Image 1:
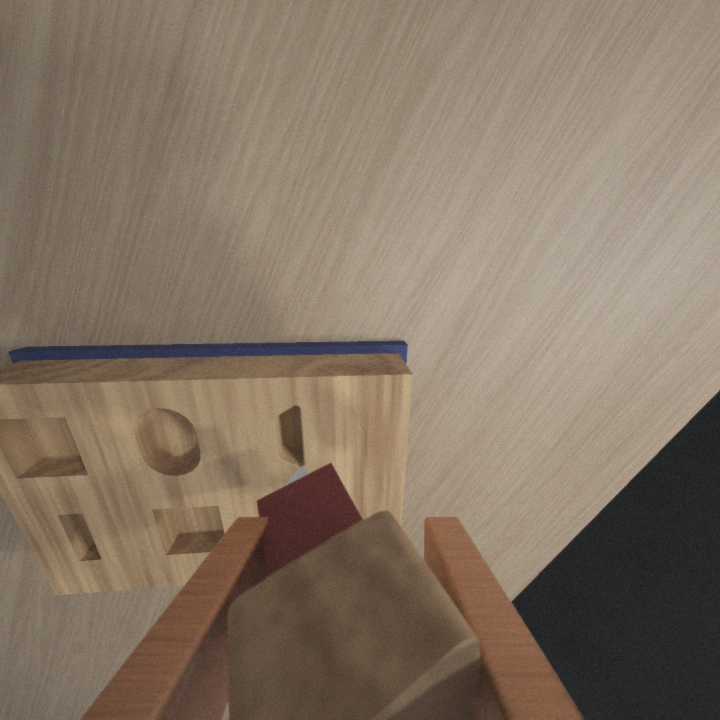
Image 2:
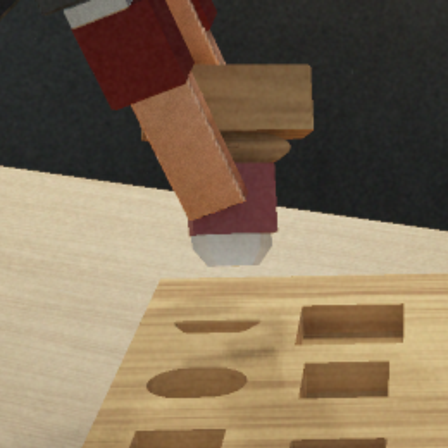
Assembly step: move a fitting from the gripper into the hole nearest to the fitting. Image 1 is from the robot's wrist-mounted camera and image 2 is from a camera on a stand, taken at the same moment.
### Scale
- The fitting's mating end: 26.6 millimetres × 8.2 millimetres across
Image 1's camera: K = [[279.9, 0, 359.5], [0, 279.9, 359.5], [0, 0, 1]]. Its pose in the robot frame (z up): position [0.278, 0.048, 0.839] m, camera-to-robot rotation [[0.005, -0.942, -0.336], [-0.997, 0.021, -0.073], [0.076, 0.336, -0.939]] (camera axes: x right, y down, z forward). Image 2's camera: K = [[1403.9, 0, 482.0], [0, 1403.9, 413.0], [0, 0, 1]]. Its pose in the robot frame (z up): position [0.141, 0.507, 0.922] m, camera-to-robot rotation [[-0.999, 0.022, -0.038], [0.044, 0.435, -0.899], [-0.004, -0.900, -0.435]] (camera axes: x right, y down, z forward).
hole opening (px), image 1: (289, 438)
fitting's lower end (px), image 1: (301, 489)
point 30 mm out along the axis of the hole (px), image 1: (272, 500)
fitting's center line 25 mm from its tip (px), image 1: (323, 554)
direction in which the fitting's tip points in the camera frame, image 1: [-0.42, -0.29, 0.86]
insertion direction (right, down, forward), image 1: [-0.08, -0.34, 0.94]
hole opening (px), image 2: (215, 326)
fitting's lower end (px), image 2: (234, 265)
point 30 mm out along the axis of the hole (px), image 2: (207, 240)
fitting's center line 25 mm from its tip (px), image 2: (230, 189)
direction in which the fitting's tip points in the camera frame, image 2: [0.04, 0.99, 0.09]
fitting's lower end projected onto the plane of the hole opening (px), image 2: (239, 318)
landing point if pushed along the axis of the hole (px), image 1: (306, 452)
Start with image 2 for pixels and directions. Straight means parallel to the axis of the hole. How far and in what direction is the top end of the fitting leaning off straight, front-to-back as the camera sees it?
20.4° away from the camera
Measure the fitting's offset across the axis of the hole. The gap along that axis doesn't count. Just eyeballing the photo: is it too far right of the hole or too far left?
It's too far right.
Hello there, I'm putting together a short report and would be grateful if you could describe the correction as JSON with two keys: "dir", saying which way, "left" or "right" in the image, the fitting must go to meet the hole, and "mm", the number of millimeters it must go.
{"dir": "left", "mm": 7.9}
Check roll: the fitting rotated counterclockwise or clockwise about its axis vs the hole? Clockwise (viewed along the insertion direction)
counterclockwise
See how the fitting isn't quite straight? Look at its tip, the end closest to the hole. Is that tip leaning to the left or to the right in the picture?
Left
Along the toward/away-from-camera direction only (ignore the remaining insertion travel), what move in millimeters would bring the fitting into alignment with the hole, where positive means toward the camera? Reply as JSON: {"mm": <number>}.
{"mm": 5.3}
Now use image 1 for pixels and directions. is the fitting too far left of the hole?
no
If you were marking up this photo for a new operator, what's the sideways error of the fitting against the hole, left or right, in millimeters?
Right, 7.9 mm
